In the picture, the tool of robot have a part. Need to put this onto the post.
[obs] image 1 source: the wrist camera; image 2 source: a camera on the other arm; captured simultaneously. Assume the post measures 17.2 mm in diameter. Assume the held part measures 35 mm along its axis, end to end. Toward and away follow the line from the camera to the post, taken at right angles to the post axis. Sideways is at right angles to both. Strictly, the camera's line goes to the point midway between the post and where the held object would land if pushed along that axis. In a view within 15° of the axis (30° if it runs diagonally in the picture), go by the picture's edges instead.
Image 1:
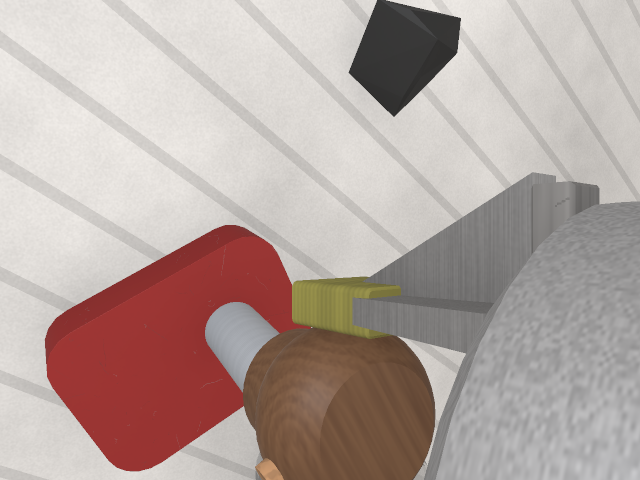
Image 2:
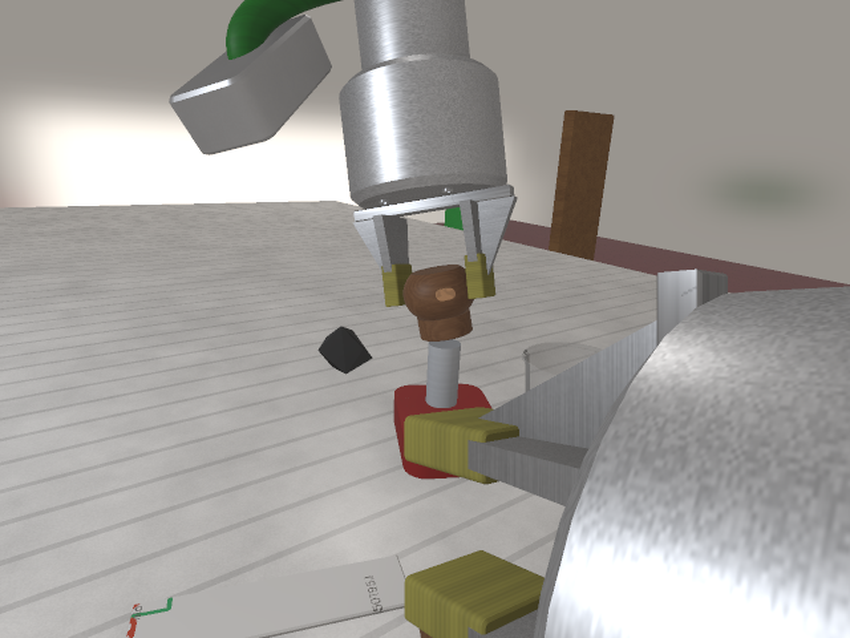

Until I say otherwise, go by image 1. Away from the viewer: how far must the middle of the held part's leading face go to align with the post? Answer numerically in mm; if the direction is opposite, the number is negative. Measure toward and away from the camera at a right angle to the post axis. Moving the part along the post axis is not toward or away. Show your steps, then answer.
Image 1: leading end at (297, 386), post at (278, 380)
Image 2: leading end at (446, 333), post at (444, 343)
Let g be the gap along the axis, d the offset away from image 1's camera, and s the offset to the right in image 1
s ≈ 2.4 mm
In image 1 it looks 4.1 mm out along the axis: 0.61 g + 0.79 d - 0.01 s = 4.1
In image 2 it looks 5.2 mm out along the axis: 0.94 g + 0.14 d + 0.31 s = 5.2
Solving: g = 4.5 mm, d = 1.8 mm
Answer: -1.8
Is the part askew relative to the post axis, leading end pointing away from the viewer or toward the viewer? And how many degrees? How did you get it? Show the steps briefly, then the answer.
If it were straight, the part would be seen about 39° from end-on
It's seen about 30° from end-on
Its back end leans 39 - 30 = 9° toward the viewer, so its leading end points away from the viewer
Answer: away, 9°
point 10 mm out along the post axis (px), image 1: (295, 400)
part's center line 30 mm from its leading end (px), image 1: (366, 424)
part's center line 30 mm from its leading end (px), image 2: (437, 278)
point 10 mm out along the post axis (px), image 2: (445, 325)
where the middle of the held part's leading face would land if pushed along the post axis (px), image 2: (446, 341)
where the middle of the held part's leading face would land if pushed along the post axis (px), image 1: (289, 377)
